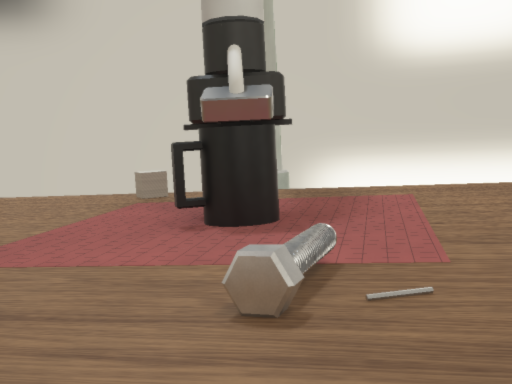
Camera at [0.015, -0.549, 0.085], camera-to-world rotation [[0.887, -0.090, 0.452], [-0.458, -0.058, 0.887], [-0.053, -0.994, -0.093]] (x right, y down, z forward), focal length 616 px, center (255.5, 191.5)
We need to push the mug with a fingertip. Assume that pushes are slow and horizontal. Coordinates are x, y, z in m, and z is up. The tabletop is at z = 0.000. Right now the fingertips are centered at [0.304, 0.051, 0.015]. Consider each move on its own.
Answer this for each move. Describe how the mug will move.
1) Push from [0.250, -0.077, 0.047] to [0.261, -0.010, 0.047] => It slides, and turns clockwise by about 5° (seen from above).
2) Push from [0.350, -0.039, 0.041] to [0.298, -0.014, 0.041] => It slides along with almost no turn.
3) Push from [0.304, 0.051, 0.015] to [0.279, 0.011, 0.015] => It slides along with almost no turn.
